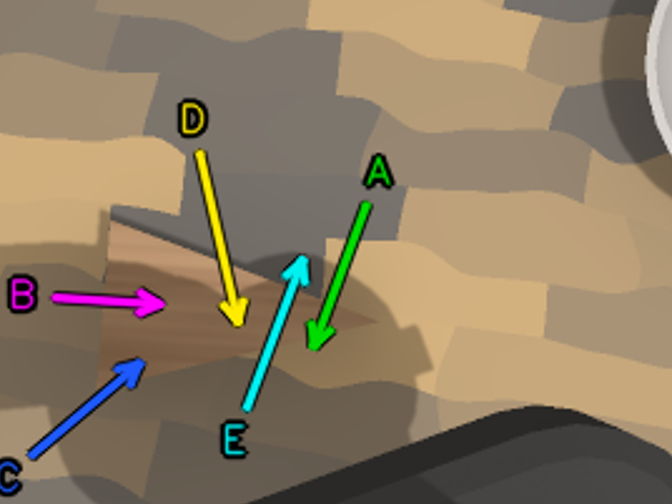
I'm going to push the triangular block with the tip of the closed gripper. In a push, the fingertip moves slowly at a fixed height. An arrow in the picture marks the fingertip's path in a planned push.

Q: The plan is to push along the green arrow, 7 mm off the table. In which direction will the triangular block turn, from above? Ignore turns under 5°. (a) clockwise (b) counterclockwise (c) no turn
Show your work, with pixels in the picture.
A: The push goes from [366, 205] to [314, 345].
In the picture, it goes mostly down.
The center of mass is at [201, 309].
The push's line passes right of the center of mass.
Pushing down, right of the center of mass, turns it clockwise.
Answer: a
